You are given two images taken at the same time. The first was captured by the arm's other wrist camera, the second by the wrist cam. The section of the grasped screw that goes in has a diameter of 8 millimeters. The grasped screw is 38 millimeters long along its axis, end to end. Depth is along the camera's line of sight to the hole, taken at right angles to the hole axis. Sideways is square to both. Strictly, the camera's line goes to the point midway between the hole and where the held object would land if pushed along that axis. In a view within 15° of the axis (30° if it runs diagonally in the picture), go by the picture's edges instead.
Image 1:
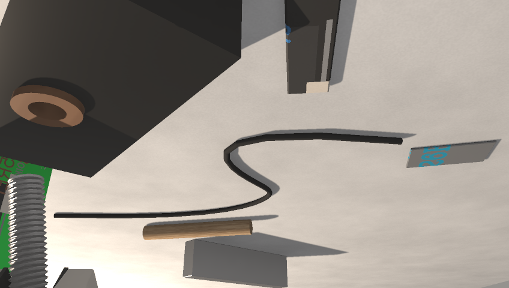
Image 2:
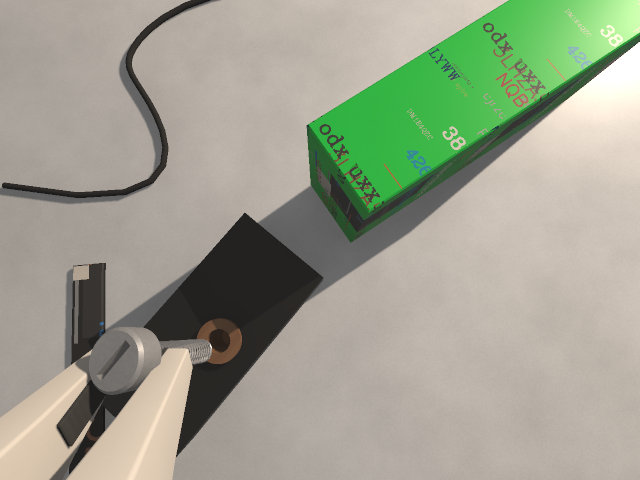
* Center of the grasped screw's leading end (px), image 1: (26, 179)
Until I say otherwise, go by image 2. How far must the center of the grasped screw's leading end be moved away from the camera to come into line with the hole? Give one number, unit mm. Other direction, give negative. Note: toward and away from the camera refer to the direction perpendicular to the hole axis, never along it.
+0.1
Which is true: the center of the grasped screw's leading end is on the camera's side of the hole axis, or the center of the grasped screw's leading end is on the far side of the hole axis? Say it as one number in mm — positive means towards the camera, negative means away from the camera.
+0.1
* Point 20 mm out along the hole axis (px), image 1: (29, 181)
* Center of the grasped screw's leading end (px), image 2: (202, 351)
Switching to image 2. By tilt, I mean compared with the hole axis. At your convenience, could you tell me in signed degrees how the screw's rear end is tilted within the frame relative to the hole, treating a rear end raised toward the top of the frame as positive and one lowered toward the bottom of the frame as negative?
+10°
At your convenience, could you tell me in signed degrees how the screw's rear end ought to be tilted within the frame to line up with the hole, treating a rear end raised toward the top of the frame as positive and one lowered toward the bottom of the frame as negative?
-10°
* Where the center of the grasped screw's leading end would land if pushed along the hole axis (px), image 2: (219, 343)
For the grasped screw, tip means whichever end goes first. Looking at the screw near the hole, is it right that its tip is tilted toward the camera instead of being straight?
Yes
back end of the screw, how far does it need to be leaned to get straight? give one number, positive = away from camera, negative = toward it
-9°
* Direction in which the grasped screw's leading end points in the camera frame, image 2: [0.22, 0.24, 0.95]
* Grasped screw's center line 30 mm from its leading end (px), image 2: (137, 357)
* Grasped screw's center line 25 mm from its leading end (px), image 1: (28, 284)
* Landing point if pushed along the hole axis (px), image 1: (44, 109)
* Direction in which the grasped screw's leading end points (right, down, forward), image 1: [-0.22, -0.91, 0.35]
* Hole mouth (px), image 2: (218, 341)
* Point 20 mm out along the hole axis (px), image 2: (200, 348)
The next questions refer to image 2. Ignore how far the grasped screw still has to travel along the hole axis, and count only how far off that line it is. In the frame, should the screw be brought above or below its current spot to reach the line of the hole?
Above
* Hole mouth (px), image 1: (47, 111)
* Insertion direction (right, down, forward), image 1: [0.00, -0.90, 0.44]
